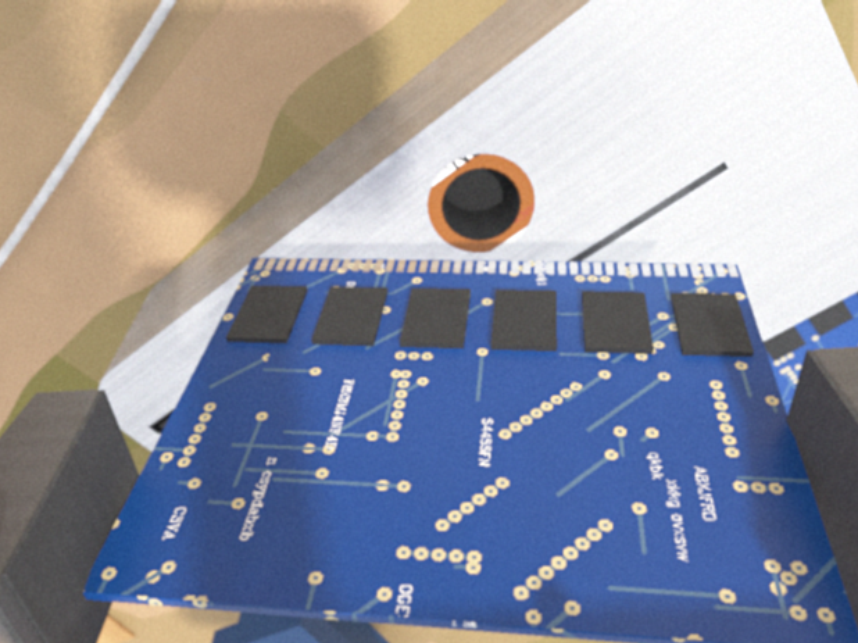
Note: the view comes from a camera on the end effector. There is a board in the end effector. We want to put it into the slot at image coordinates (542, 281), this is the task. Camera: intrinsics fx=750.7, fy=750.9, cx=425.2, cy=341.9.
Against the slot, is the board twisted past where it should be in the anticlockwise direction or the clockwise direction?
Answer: clockwise
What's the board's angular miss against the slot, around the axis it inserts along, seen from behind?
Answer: 34.4 degrees clockwise
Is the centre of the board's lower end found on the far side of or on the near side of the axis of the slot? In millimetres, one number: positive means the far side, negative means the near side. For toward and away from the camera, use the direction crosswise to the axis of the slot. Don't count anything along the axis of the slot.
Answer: -20.9
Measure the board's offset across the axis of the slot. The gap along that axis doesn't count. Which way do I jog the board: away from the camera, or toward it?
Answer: away
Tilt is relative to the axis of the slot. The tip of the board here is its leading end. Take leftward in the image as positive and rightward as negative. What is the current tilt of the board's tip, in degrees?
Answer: -8.5°
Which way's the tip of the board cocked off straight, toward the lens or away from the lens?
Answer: Toward
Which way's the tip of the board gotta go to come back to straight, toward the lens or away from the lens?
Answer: Away
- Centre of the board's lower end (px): [484, 263]
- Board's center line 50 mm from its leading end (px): [459, 489]
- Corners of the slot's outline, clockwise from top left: [392, 371], [717, 165], [721, 173], [398, 377]
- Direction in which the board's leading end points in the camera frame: [0.12, -0.65, 0.75]
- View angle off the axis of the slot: 32.4°
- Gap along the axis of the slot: 23.2 mm
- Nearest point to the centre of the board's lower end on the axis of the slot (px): [559, 344]
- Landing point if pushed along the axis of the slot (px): [476, 206]
